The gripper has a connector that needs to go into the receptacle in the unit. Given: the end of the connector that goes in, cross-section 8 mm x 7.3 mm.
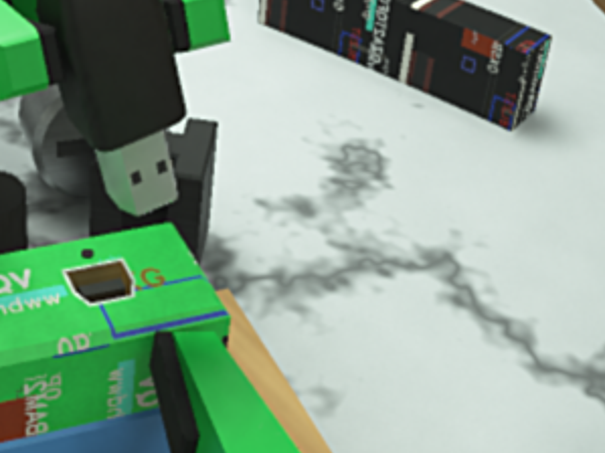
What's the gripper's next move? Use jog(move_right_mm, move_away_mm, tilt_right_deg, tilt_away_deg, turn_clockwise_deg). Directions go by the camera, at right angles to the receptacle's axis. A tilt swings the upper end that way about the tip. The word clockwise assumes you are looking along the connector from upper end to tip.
jog(-5.5, 3.8, 13, 1, 3)
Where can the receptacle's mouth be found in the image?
[102, 282]
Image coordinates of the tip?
[146, 195]
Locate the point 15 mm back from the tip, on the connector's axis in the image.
[121, 96]
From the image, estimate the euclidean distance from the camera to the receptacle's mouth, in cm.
15.3 cm
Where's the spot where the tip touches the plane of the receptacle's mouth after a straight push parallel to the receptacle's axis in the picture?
[140, 302]
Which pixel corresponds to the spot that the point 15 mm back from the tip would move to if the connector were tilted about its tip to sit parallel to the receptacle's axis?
[150, 93]
